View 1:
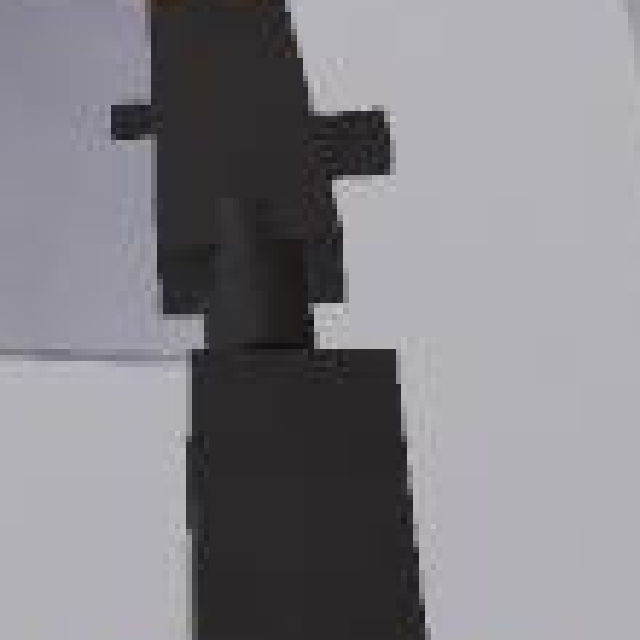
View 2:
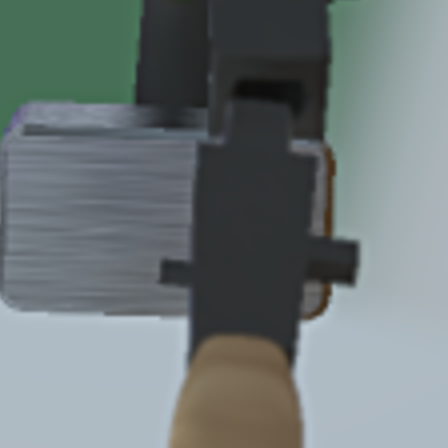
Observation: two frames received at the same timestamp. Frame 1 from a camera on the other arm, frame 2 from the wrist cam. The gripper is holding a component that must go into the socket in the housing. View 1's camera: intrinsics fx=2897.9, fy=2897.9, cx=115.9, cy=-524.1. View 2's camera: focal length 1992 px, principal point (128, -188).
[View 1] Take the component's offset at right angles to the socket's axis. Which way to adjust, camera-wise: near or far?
Near.
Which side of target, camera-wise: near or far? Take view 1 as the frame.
Far.
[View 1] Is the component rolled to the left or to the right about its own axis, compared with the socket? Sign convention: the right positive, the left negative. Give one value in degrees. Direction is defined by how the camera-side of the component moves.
-3
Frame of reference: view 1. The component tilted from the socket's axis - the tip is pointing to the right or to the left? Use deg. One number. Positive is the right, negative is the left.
+4
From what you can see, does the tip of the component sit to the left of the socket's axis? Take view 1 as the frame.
Yes
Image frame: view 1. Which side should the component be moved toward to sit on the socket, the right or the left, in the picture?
right
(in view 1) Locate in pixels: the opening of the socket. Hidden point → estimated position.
(289, 414)
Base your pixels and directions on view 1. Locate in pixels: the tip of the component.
(265, 377)
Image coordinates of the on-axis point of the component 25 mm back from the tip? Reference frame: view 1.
(217, 21)
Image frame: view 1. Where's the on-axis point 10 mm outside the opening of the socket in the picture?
(279, 258)
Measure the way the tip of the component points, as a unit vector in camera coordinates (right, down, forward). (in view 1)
[0.06, 0.54, -0.84]
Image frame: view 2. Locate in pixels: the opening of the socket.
(269, 98)
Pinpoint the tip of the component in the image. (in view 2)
(258, 114)
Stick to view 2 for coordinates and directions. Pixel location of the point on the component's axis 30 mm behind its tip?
(237, 414)
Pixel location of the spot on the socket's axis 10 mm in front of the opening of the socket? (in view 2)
(272, 183)
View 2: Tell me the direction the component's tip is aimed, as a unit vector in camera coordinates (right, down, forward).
[0.10, -0.57, 0.82]
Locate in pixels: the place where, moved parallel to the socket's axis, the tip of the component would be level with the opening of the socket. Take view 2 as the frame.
(258, 90)
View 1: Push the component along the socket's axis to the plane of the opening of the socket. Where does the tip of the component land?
(268, 426)
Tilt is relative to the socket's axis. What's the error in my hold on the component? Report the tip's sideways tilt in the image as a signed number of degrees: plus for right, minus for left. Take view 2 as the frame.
4°
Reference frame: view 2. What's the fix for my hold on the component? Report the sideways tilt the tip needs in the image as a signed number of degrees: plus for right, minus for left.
-4°
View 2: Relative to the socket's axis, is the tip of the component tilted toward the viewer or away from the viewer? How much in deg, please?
Toward, 2°
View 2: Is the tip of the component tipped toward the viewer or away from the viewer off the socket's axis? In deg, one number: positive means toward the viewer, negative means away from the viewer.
+2
